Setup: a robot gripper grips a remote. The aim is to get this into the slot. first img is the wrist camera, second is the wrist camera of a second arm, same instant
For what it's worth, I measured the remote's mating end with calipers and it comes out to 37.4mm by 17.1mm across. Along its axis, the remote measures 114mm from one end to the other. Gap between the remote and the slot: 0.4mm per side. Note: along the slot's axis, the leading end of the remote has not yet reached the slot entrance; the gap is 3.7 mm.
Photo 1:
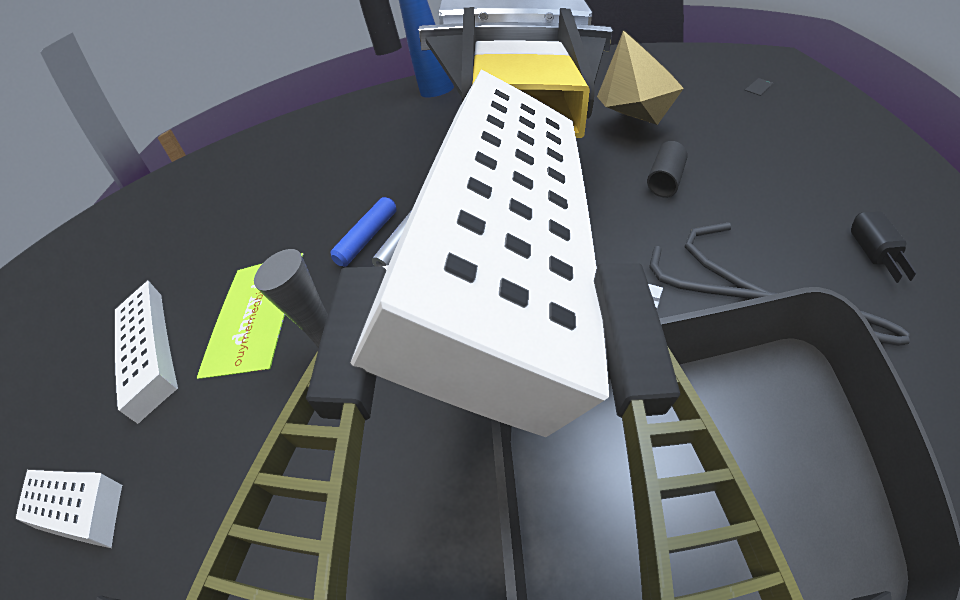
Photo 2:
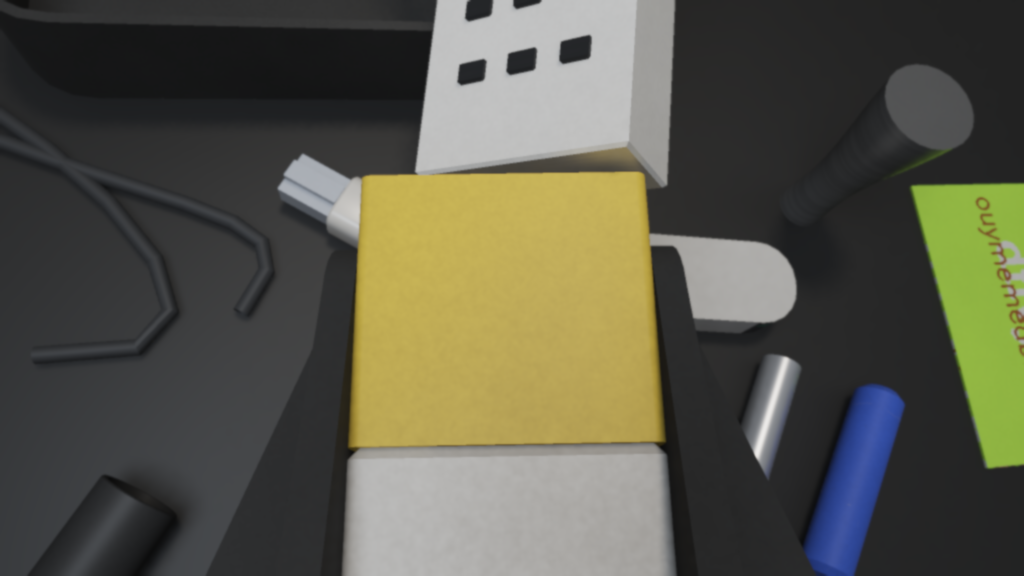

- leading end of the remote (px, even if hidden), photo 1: [515, 113]
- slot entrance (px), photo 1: [530, 111]
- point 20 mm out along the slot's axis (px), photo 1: [536, 135]
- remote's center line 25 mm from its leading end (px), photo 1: [512, 139]
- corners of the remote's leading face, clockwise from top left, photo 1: [482, 71], [570, 121], [546, 153], [461, 107]
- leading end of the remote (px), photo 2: [538, 181]
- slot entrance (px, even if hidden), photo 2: [503, 205]
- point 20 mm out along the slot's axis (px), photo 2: [502, 97]
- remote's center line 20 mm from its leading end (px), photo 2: [548, 71]
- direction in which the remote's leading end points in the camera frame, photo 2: [-0.09, 0.97, -0.24]
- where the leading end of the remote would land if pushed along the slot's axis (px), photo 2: [539, 202]
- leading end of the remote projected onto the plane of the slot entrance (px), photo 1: [515, 109]
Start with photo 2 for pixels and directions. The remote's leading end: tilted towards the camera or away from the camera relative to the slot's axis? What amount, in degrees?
4° away
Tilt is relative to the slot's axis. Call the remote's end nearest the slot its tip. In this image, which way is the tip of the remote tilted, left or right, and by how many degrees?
Left, 6 degrees
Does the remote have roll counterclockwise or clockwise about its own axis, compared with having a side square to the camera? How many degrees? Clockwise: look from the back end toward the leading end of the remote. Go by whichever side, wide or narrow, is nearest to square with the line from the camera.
29° clockwise
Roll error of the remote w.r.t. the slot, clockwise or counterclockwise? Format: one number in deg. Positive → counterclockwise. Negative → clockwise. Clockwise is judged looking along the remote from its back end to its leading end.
-29
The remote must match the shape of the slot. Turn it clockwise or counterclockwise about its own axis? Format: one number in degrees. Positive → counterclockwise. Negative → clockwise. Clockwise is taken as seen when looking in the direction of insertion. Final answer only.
29
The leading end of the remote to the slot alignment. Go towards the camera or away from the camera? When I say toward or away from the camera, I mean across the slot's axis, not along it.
away
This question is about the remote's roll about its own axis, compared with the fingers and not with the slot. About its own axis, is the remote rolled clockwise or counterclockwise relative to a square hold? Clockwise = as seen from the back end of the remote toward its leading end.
clockwise
